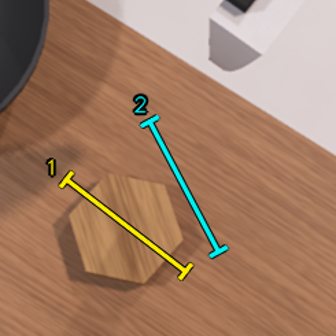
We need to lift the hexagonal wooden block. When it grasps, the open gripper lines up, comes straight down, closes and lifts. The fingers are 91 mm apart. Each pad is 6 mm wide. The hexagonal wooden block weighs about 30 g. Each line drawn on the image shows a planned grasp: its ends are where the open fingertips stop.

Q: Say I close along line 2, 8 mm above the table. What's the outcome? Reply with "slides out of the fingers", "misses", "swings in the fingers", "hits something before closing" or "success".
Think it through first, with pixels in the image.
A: Open fingertips: [149, 121] and [218, 251]
Way in: clear.
Between the pads: nothing. They close 8 mm to the side of it.
Answer: misses
